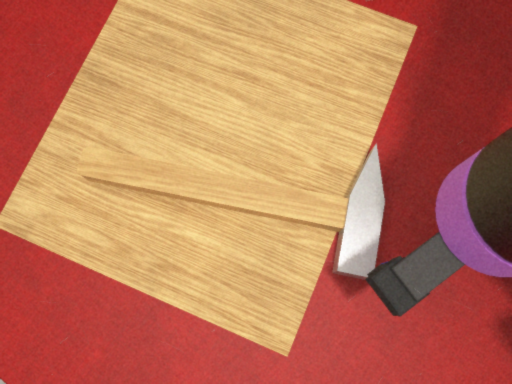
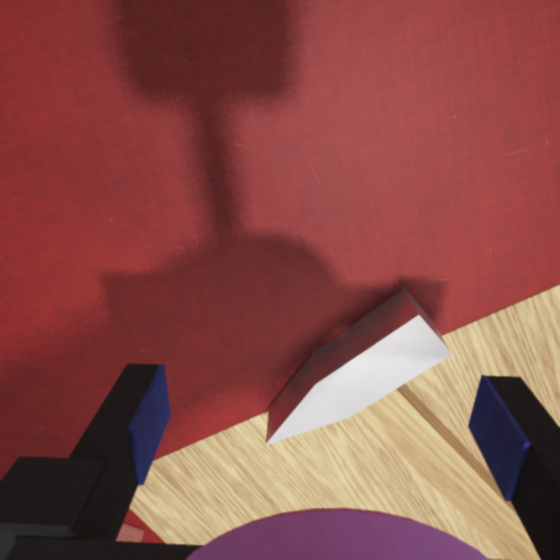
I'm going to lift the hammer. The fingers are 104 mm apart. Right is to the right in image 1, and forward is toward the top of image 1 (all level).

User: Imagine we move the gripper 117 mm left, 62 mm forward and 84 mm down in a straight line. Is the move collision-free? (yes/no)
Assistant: no
